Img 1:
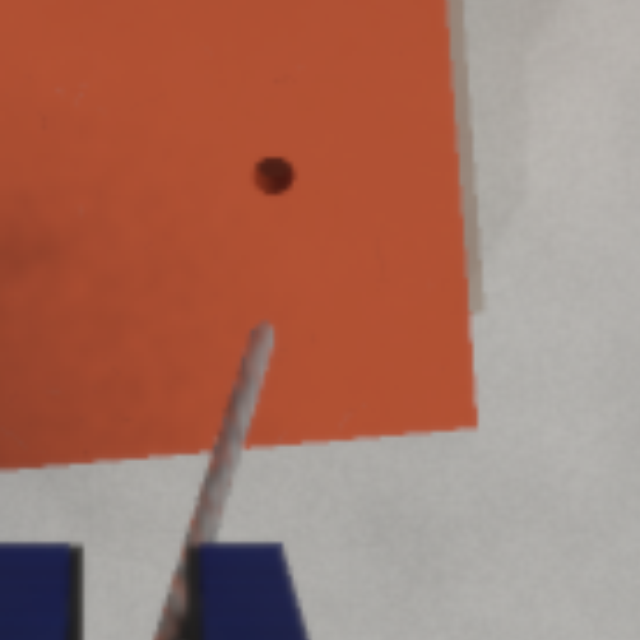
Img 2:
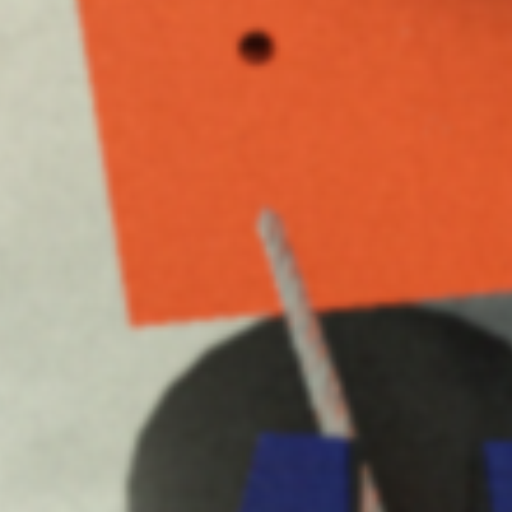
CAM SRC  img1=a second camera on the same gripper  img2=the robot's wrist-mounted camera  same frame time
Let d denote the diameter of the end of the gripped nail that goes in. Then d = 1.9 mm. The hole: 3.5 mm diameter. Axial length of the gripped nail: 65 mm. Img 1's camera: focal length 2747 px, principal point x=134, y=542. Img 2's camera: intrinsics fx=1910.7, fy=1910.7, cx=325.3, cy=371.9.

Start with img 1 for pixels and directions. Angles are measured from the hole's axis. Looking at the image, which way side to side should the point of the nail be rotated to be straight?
Left

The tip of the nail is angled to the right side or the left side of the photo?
It is angled to the right side.

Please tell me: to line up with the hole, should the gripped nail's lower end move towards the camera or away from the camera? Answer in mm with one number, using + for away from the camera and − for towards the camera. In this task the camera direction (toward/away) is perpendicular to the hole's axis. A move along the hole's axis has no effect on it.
1.7

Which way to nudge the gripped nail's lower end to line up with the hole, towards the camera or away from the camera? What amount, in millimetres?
1.7 mm away

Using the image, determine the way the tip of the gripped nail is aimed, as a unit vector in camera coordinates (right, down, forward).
[0.17, -0.50, 0.85]

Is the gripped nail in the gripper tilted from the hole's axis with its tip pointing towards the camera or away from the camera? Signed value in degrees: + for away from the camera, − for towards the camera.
1

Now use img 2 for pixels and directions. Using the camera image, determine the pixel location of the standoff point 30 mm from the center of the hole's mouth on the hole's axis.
x=260, y=185

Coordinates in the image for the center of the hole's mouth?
x=256, y=48

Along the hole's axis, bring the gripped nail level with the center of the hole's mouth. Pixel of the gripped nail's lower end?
x=261, y=66

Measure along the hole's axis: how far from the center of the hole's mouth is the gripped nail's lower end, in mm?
30.2 mm

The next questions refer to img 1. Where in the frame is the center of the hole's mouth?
x=273, y=176

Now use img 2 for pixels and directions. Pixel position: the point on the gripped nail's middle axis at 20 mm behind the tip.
x=306, y=334

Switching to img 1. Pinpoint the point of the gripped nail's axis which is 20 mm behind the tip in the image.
x=228, y=448

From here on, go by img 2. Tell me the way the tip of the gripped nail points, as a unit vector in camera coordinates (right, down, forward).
[-0.17, -0.51, 0.84]

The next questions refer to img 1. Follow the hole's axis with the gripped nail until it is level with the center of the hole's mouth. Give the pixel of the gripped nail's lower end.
x=268, y=157

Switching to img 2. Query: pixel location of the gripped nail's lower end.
x=265, y=207

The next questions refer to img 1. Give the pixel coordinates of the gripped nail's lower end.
x=267, y=320

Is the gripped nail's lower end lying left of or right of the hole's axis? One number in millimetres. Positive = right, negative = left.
-0.4

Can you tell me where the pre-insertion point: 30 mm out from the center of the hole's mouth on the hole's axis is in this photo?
x=272, y=340
